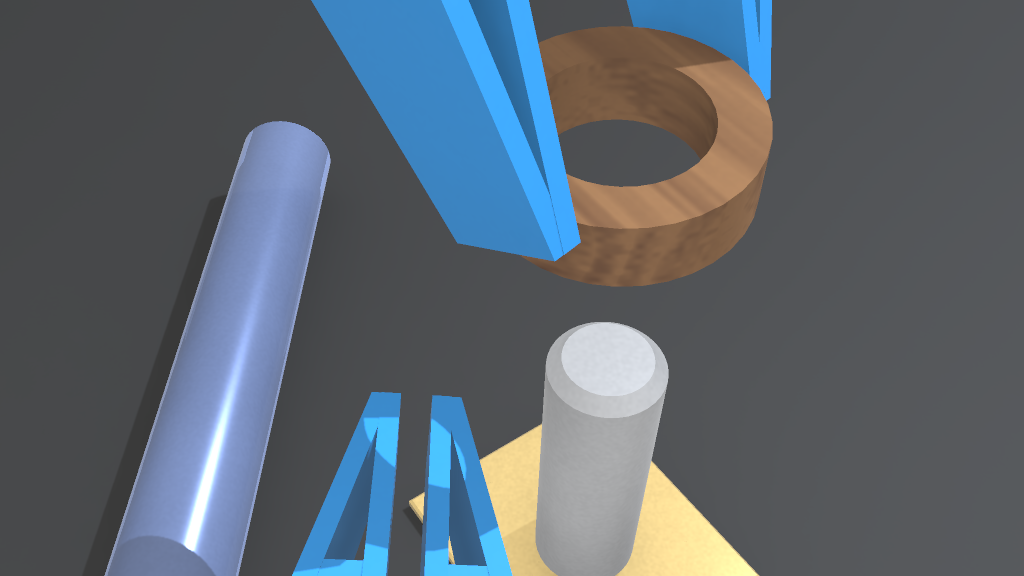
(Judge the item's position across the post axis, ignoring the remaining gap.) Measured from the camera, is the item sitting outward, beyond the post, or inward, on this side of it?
Inward
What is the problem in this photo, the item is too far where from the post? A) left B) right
A
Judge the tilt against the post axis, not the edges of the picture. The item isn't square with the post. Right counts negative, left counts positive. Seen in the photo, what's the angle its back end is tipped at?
2.3°
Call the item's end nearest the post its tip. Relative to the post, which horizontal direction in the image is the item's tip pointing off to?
Right
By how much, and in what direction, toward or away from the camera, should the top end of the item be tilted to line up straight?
5.2° away from the camera
